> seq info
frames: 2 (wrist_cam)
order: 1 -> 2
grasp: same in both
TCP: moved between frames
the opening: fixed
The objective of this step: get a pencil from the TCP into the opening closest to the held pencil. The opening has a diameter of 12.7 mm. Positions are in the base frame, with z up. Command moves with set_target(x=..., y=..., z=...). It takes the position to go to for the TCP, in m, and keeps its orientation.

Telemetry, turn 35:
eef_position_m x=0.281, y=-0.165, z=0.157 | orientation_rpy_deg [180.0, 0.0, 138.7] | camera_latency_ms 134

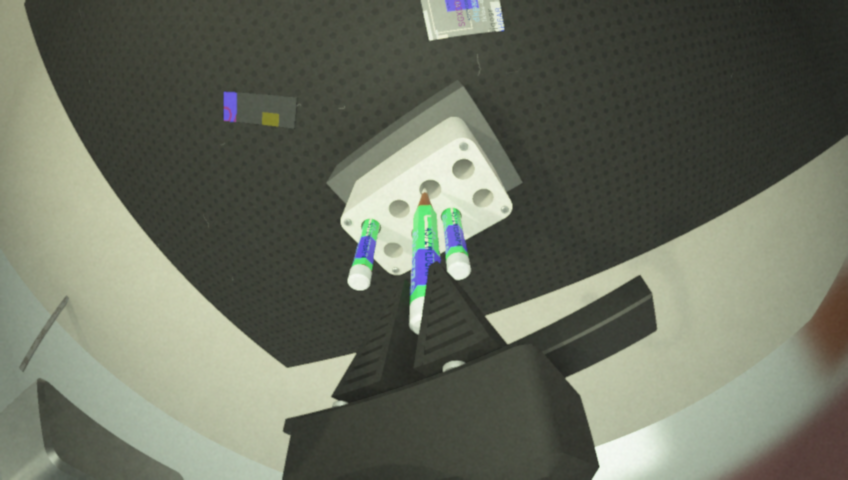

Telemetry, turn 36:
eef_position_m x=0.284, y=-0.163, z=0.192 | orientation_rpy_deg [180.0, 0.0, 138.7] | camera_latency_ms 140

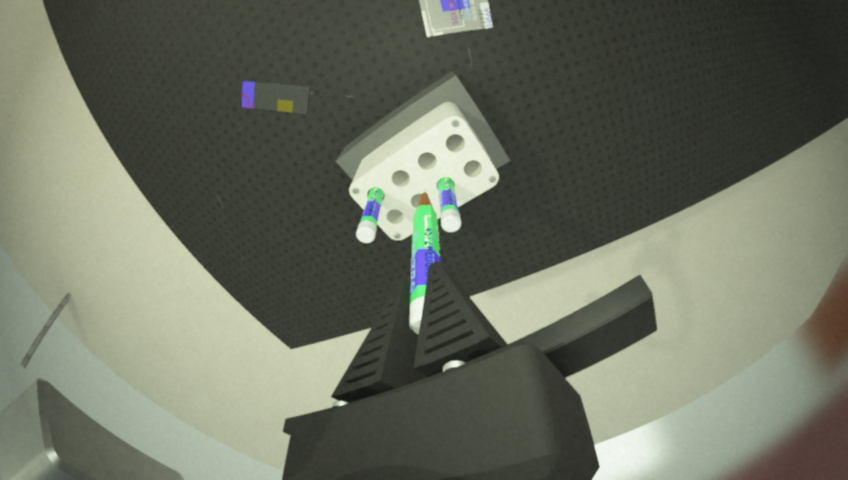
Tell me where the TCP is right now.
x=0.284, y=-0.163, z=0.192
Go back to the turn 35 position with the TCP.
set_target(x=0.281, y=-0.165, z=0.157)
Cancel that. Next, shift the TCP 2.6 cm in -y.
set_target(x=0.284, y=-0.189, z=0.192)
